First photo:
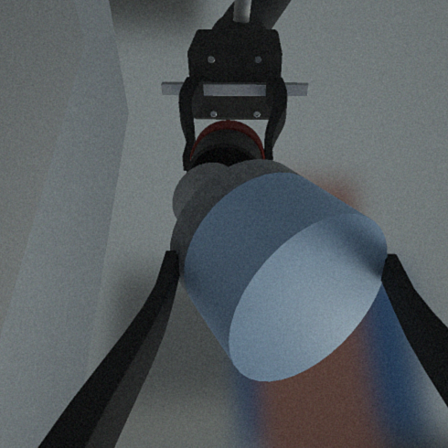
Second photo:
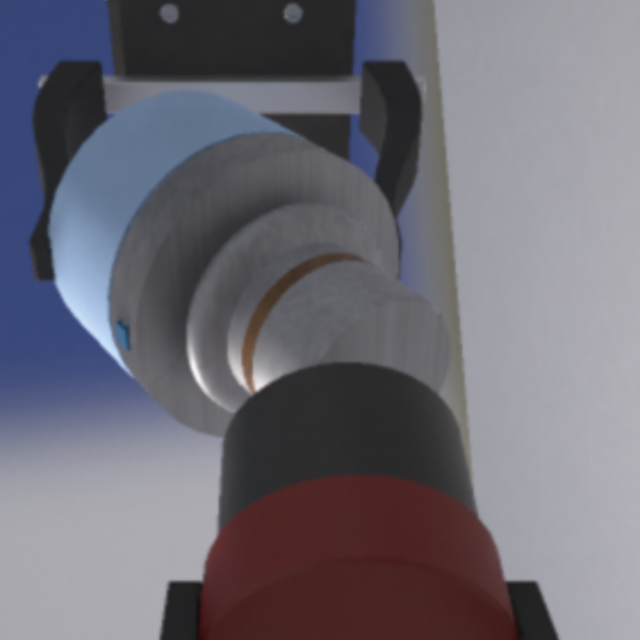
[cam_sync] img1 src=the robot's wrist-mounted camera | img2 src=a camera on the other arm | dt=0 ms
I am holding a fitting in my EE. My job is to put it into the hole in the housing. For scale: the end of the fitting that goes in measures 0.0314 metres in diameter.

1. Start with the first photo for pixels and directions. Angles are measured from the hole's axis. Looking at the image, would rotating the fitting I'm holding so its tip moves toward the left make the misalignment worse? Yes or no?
Yes
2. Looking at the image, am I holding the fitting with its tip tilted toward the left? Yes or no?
Yes
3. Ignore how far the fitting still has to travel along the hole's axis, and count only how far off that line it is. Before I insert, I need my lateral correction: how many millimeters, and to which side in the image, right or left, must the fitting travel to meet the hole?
7.2 mm, right
